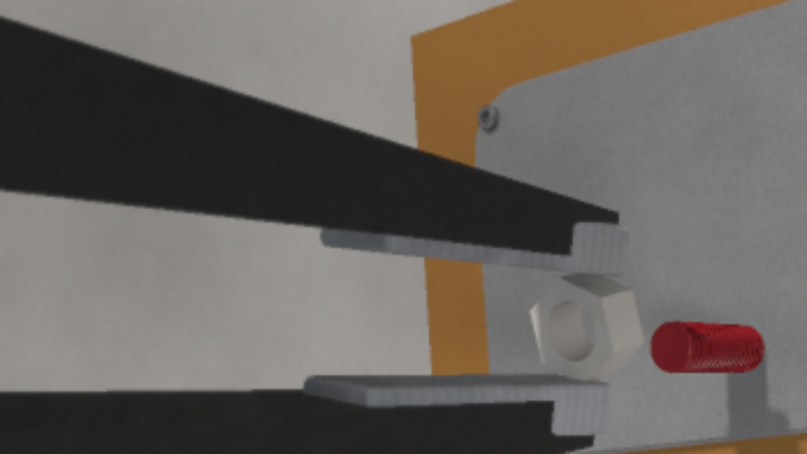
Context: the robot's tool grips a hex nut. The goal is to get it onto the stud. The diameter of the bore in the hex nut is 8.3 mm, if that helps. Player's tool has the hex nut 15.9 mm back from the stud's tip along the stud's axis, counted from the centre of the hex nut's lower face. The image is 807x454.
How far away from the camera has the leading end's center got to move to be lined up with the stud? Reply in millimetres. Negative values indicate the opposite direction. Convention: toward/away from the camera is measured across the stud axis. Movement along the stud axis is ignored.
0.4
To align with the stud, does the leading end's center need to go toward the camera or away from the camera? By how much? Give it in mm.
0.4 mm away
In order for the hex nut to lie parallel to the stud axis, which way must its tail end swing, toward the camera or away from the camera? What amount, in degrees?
0 degrees
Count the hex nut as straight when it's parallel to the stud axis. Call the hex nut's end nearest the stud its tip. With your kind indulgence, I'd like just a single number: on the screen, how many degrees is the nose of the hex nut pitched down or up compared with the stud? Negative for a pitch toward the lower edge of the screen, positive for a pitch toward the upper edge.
+13°
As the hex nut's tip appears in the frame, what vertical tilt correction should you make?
Tip tilted down
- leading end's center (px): (603, 321)
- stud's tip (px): (669, 346)
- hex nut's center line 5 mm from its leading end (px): (580, 328)
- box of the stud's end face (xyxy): [649, 321, 690, 372]
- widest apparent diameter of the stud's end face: 51 px
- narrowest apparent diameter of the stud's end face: 41 px
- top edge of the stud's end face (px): (670, 321)
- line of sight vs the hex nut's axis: 41 degrees
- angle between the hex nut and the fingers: 13 degrees
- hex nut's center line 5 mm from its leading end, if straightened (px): (579, 320)
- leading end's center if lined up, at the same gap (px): (600, 345)
